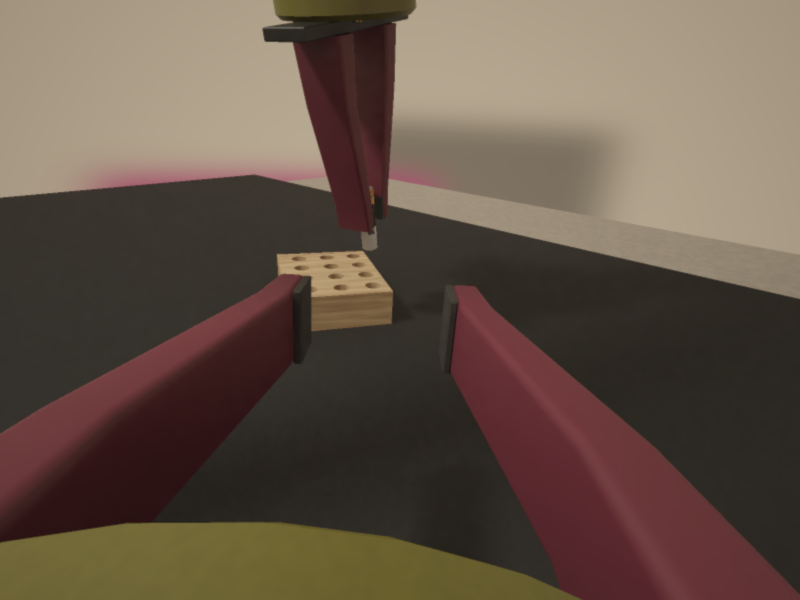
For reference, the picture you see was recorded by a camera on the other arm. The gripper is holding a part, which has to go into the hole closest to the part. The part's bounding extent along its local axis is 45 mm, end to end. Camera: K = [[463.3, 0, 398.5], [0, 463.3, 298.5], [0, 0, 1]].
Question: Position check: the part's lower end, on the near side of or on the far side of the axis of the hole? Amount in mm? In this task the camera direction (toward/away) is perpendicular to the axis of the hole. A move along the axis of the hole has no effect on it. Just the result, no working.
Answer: 1 mm to the near side

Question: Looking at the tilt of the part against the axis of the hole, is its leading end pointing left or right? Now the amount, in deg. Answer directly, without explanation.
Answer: 5° right

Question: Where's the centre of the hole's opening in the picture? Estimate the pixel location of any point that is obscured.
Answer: (373, 285)

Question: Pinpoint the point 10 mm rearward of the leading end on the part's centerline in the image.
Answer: (368, 234)

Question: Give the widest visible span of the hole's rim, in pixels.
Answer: 16

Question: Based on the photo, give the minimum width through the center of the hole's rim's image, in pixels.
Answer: 6

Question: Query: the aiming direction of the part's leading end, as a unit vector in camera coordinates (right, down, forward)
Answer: [0.04, 0.82, 0.57]

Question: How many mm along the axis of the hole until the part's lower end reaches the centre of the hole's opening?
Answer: 30 mm

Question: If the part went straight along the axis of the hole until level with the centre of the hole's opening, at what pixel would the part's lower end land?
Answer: (369, 285)

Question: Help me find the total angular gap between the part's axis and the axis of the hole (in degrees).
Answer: 13
